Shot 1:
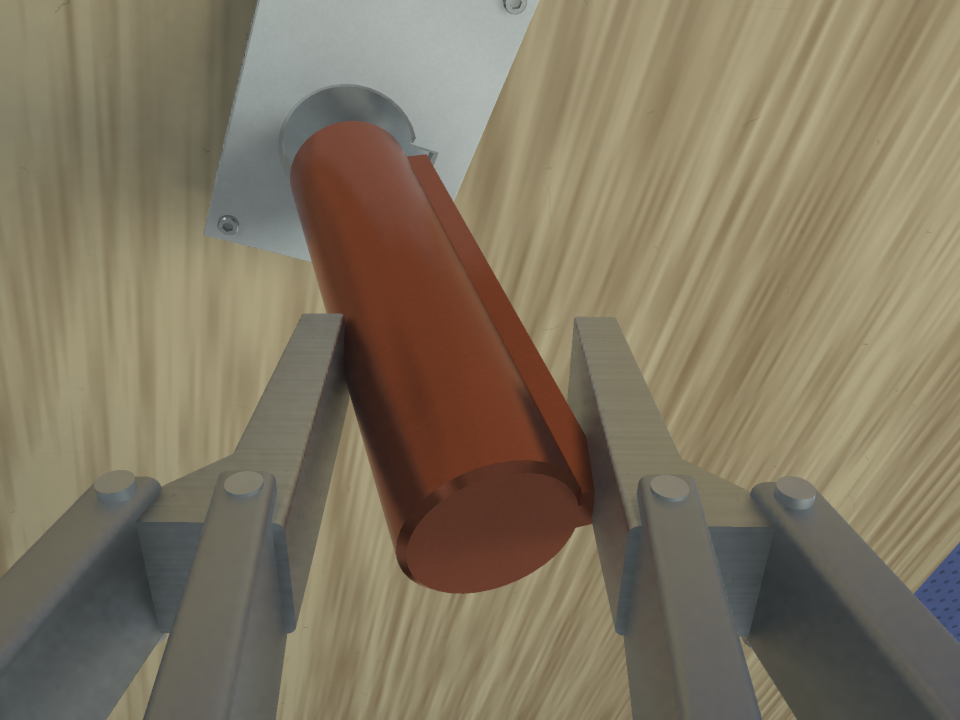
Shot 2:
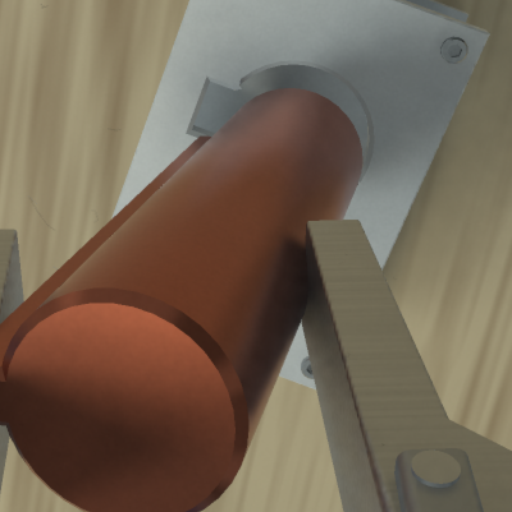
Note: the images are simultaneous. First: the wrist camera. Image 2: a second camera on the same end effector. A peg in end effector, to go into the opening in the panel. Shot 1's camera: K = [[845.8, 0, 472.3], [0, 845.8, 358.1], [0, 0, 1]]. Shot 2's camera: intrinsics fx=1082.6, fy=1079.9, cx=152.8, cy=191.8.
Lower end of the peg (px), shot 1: (349, 175)
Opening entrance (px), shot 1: (348, 150)
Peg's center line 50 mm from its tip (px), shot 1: (396, 293)
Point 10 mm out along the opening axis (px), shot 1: (349, 169)
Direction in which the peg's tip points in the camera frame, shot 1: [-0.29, -0.62, 0.73]
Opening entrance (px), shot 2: (292, 140)
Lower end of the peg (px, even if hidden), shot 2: (292, 156)
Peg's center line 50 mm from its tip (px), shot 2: (239, 234)
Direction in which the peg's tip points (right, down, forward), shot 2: [0.29, -0.28, 0.92]
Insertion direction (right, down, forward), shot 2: [0.12, -0.29, 0.95]
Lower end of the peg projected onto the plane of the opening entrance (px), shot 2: (292, 140)
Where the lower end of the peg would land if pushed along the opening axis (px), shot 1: (348, 150)
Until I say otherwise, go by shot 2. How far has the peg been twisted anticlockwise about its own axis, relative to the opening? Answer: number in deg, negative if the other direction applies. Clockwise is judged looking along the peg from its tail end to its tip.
21
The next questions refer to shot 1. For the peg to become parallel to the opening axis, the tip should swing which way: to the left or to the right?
Right
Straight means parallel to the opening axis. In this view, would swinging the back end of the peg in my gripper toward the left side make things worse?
No
